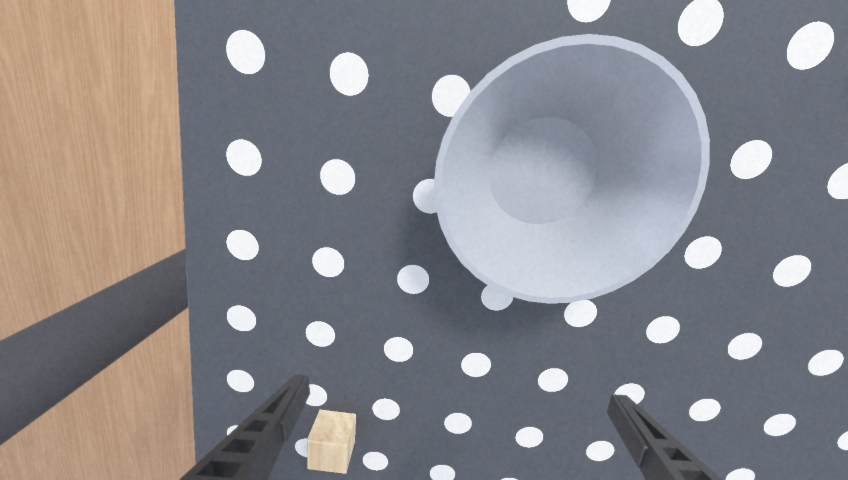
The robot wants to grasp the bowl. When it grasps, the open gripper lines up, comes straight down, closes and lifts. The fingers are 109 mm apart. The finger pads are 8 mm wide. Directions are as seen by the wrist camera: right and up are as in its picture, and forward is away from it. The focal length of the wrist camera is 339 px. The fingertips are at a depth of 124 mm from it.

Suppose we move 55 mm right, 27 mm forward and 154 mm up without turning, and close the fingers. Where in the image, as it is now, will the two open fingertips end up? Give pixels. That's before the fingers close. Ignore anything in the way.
(450, 18) and (699, 23)

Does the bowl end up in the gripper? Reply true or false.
false

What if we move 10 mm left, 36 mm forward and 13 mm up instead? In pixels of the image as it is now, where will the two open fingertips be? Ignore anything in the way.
(314, 325) and (544, 338)

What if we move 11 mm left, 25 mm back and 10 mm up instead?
(244, 385) and (617, 408)
